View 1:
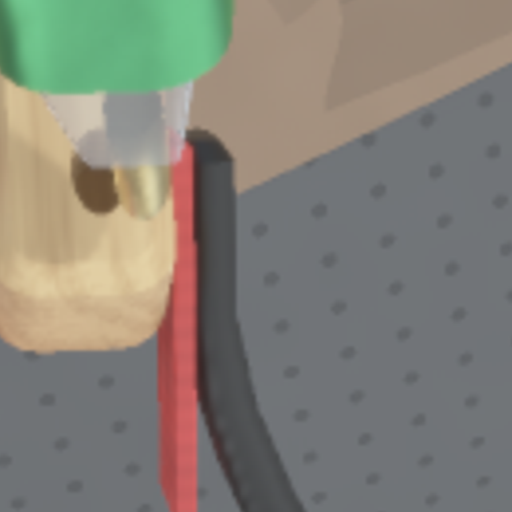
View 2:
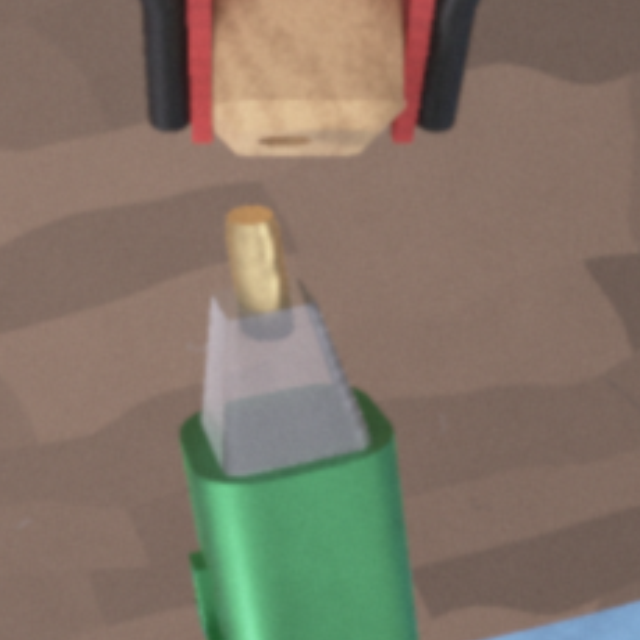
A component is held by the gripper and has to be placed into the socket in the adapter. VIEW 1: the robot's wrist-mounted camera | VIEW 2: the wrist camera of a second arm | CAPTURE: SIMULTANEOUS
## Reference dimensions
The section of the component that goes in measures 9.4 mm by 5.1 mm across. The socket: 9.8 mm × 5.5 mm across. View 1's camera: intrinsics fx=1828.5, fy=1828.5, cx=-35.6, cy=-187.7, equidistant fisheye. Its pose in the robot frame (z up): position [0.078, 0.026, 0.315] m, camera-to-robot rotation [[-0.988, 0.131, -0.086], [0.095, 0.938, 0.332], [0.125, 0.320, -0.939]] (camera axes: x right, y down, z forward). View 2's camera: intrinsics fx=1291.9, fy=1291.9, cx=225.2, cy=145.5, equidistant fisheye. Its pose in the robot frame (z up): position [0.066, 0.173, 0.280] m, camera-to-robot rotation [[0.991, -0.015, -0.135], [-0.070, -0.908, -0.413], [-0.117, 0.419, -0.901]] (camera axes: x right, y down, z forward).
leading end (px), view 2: [249, 215]
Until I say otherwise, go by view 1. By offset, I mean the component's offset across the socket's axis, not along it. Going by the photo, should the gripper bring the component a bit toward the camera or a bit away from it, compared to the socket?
A bit away from the camera, 6 mm.
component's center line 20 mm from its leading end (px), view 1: [119, 29]
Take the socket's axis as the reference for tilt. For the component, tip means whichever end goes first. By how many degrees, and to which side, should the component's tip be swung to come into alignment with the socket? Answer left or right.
12 degrees, left
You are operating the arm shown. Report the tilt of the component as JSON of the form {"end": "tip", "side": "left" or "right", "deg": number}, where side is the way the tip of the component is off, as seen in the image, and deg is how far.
{"end": "tip", "side": "right", "deg": 12}
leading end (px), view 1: [146, 190]
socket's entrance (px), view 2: [284, 141]
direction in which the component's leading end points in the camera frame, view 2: [-0.15, -0.97, -0.18]
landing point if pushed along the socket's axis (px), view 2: [249, 133]
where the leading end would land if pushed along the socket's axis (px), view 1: [140, 228]
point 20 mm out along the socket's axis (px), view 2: [285, 339]
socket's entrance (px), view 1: [99, 171]
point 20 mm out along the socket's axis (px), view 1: [108, 63]
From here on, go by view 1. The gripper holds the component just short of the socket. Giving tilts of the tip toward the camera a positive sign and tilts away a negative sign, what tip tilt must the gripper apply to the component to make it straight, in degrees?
-15°
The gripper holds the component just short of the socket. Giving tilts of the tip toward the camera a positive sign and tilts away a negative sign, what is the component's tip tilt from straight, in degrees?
+15°
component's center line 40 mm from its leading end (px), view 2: [306, 577]
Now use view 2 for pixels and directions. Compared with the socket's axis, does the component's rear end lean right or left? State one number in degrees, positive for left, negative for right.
-8
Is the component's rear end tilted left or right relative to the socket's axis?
right
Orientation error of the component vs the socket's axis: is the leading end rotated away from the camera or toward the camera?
toward
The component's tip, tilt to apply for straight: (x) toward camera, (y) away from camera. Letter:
y
